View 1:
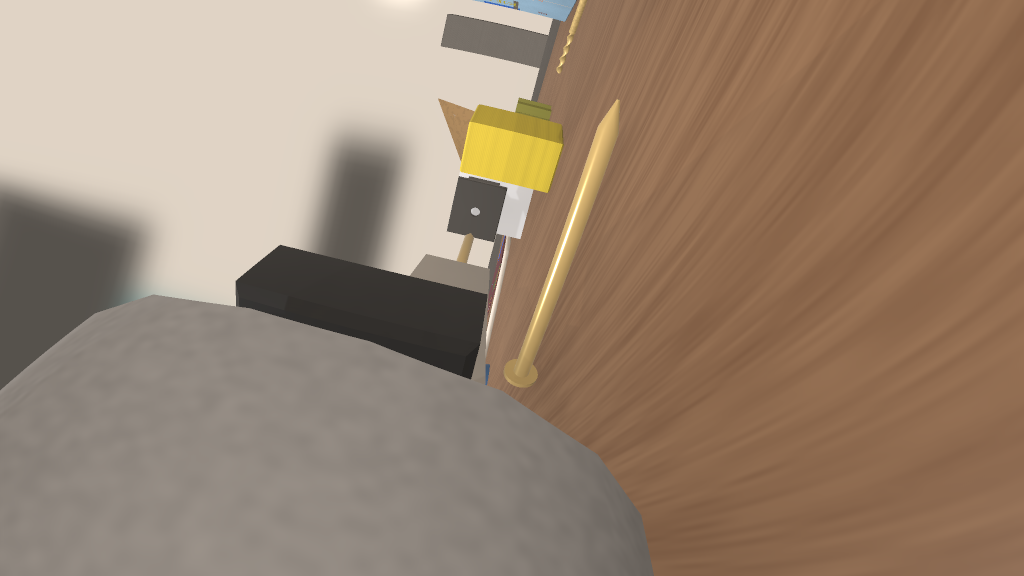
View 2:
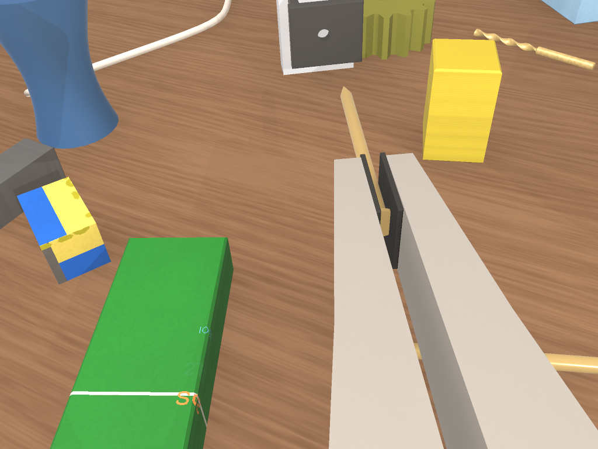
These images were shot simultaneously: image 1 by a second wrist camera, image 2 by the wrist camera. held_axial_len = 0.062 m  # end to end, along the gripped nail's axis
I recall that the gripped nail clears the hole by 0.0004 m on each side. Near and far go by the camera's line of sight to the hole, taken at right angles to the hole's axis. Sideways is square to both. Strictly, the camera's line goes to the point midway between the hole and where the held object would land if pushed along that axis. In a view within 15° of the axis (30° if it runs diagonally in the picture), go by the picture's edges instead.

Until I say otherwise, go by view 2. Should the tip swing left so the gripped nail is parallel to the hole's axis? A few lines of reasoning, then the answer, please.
Tip at (343, 87)
50 mm back along its center line: (372, 190)
If it were straight, that would be at (384, 189)
The difference has a component of 11.4 px left
At about 4.26 px/mm, that's 11.4 / 4.26 = 2.7 mm
Its back end leans asin(2.7 / 50) = 3° that way, so its tip points right
Final answer: Yes
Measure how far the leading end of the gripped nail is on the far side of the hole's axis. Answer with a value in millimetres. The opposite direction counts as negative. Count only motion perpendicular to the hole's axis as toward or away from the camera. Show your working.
View 2: tip at (343, 87), hole at (324, 35)
View 1: tip at (470, 233), hole at (475, 212)
Let g be the gap along the axis, d the offset away from view 2's camera, and s the offset to the right in view 2
s ≈ -0.3 mm
In view 2 it looks 16.1 mm out along the axis: 0.43 g + 0.9 d = 16.1
In view 1 it looks 8.2 mm out along the axis: 0.24 g - 0.43 d - 0.87 s = 8.2
Solving: g = 35.1 mm, d = 1.1 mm
Final answer: 1.1
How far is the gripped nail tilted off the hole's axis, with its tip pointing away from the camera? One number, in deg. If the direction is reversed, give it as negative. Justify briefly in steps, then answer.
Tip at (343, 87)
50 mm back along its center line: (372, 190)
If it were straight, that would be at (384, 189)
The difference has a component of 3.5 px toward the camera
At about 3.16 px/mm, that's 3.5 / 3.16 = 1.1 mm
Its back end leans asin(1.1 / 50) = 1° that way, so its tip points away from the camera
Final answer: 1
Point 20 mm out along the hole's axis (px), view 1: (471, 223)
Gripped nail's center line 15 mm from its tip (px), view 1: (466, 247)
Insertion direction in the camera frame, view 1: [0.02, -0.36, 0.93]
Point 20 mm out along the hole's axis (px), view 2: (334, 61)
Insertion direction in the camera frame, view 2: [-0.14, -0.66, 0.73]
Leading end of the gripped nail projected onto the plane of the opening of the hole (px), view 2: (324, 38)
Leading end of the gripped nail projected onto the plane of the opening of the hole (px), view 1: (477, 212)
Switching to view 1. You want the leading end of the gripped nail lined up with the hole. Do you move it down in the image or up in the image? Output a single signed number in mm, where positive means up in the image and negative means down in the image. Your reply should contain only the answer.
0.2
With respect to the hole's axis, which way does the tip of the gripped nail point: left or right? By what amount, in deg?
1° right
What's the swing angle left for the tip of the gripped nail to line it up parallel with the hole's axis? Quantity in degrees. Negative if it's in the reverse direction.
1
